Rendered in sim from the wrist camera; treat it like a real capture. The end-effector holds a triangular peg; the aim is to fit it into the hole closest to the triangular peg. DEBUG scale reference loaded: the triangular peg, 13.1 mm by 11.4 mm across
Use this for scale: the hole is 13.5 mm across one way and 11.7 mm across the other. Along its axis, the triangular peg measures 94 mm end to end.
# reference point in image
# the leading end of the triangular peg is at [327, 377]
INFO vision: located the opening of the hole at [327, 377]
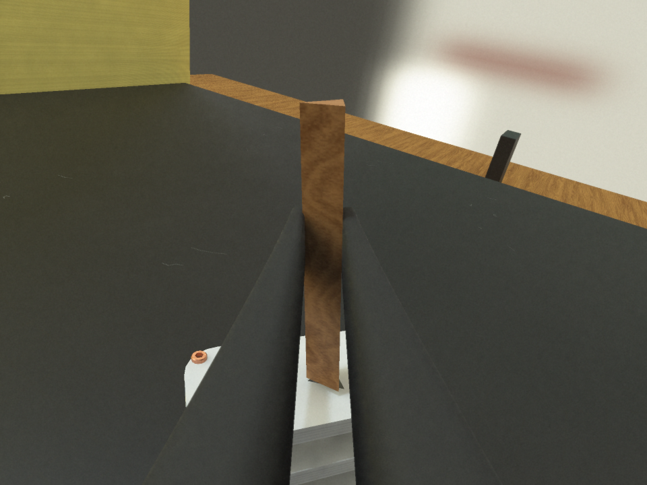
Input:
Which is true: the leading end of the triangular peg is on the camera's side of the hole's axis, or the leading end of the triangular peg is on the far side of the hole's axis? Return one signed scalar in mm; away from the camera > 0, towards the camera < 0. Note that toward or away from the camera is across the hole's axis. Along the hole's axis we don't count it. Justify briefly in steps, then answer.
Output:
Tip at [327, 377], hole at [327, 377]
Gap along the axis ≈ 1.9 mm
Pushed straight in, it lands at [326, 381]
Its miss has a component of 4.4 px towards the camera
Scale that way ≈ 1.96 px/mm
Offset = 4.4 / 1.96 = 2.2 mm
So: -2.2
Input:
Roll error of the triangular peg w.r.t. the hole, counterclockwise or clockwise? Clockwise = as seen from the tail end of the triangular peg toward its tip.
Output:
Clockwise
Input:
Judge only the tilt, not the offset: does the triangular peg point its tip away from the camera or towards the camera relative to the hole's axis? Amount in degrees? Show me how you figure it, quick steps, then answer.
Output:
If it were straight, the triangular peg would be seen about 48° from end-on
It's seen about 45° from end-on
Its tail end leans 48 - 45 = 3° towards the camera, so its tip points away from the camera
So: 3° away
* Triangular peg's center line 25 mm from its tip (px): [327, 321]
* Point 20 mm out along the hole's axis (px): [334, 332]
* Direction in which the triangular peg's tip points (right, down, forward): [0.00, 0.90, 0.44]
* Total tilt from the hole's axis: 7°
